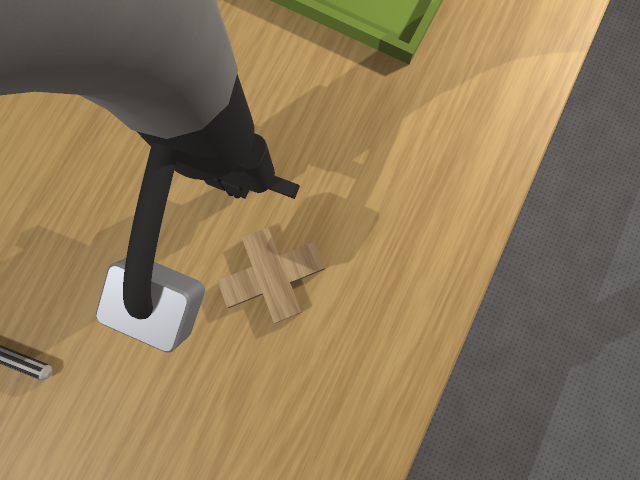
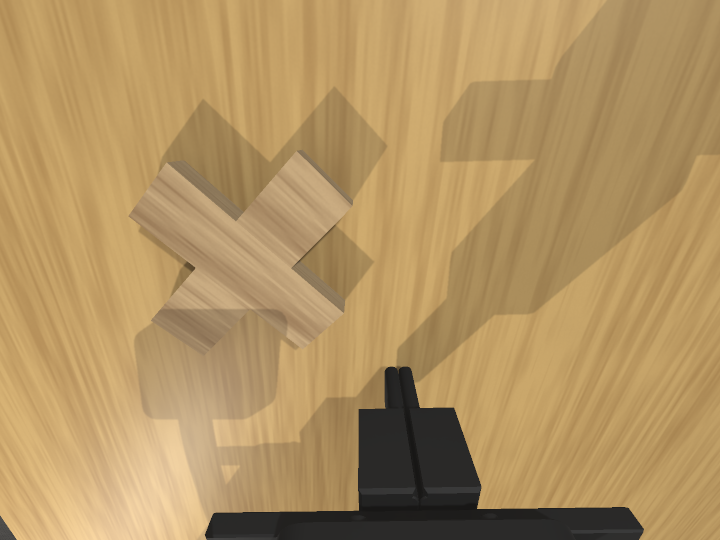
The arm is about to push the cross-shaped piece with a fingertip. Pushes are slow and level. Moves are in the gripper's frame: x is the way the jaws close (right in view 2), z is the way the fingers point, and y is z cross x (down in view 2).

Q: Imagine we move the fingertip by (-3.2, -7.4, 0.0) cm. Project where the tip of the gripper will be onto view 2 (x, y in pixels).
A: (310, 223)

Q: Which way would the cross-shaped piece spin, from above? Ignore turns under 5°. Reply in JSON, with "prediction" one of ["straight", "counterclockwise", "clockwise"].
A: {"prediction": "counterclockwise"}

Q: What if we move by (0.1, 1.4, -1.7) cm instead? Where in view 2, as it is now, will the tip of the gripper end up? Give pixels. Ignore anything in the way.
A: (402, 441)

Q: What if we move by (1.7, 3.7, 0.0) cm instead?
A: (429, 441)
